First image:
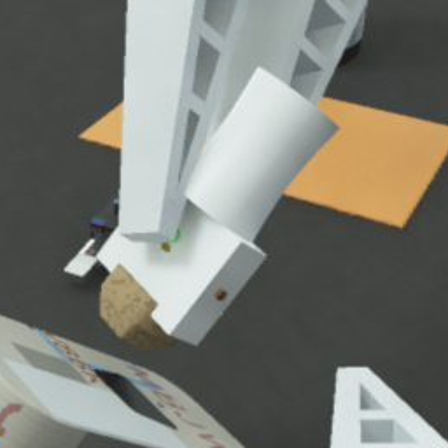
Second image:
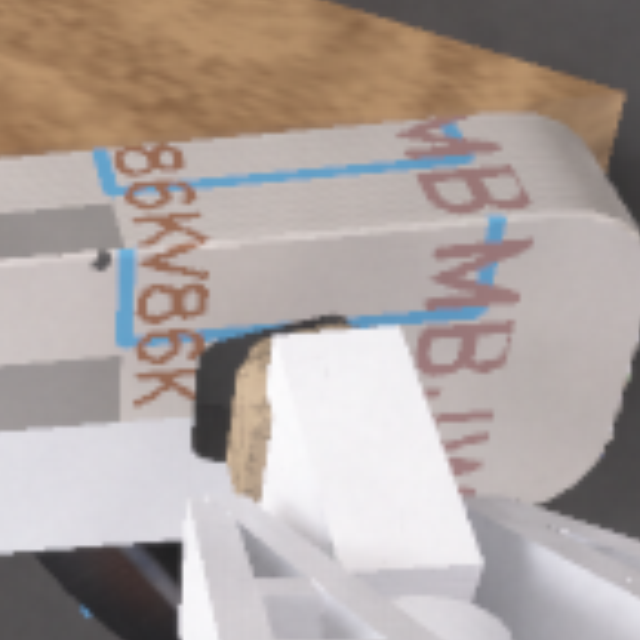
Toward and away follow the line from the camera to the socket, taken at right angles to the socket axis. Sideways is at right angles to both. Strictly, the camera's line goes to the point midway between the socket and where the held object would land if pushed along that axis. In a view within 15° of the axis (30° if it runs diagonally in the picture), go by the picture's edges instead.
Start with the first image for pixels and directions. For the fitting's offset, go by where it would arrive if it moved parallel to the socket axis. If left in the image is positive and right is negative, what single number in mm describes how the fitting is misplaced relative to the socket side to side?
+10.0 mm
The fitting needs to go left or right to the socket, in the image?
Right
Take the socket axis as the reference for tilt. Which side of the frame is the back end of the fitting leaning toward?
Right
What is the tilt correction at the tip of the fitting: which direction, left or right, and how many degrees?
Right, 3°
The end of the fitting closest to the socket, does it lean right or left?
It leans left.
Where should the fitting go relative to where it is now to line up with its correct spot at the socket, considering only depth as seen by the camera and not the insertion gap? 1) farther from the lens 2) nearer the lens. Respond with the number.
2
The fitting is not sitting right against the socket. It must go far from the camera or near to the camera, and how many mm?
Near to the camera, by 7.3 mm.
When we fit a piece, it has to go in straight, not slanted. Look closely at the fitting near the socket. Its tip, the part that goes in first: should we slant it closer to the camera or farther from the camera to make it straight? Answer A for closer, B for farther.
A
